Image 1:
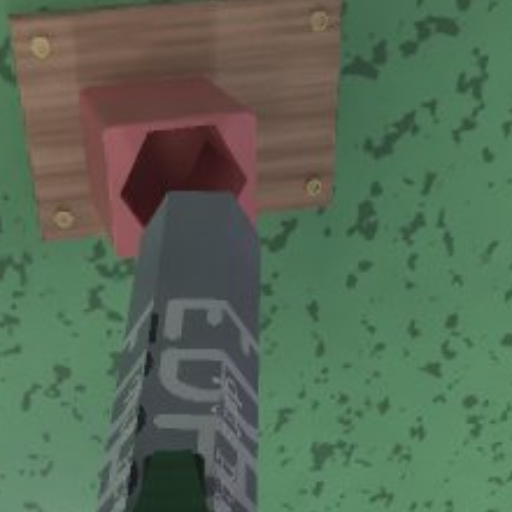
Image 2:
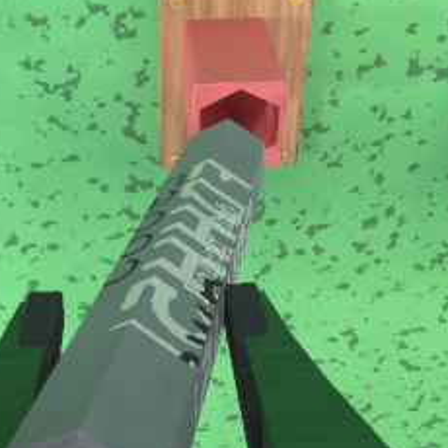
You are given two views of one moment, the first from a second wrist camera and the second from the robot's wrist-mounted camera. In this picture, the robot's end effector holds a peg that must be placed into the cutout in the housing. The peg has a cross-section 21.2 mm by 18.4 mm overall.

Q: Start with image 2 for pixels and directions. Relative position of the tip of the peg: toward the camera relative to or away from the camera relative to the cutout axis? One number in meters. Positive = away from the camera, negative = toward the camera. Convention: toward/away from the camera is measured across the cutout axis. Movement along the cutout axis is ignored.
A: -0.0011

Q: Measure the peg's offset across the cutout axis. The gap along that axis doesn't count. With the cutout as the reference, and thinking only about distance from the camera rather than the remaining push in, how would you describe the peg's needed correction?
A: Further from the camera

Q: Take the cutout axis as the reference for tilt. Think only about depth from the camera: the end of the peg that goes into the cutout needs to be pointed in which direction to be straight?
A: Toward the camera

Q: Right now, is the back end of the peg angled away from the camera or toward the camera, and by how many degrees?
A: Toward the camera, 21 degrees

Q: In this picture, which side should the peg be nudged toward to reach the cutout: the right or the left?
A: It should be nudged toward the right.

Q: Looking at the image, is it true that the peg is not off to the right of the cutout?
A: Yes

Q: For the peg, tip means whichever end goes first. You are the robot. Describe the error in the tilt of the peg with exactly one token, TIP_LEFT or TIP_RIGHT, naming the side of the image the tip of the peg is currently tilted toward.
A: TIP_RIGHT

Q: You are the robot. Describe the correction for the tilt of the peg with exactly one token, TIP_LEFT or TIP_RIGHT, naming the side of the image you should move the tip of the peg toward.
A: TIP_LEFT

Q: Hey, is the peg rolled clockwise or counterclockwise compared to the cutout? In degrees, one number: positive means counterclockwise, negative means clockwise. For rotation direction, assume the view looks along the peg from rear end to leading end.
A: 0
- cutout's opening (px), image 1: x=184, y=187
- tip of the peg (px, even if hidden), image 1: x=201, y=233
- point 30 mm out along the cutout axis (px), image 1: x=227, y=241
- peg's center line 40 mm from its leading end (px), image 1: x=186, y=398
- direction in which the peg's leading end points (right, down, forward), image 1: [0.07, -0.77, 0.64]
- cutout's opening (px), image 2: x=238, y=127
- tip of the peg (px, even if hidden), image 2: x=228, y=157
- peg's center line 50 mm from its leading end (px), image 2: x=188, y=252
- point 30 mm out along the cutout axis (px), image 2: x=256, y=204
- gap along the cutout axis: 0.0127 m
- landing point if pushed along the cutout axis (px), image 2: x=222, y=127
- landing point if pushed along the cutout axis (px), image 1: x=184, y=211
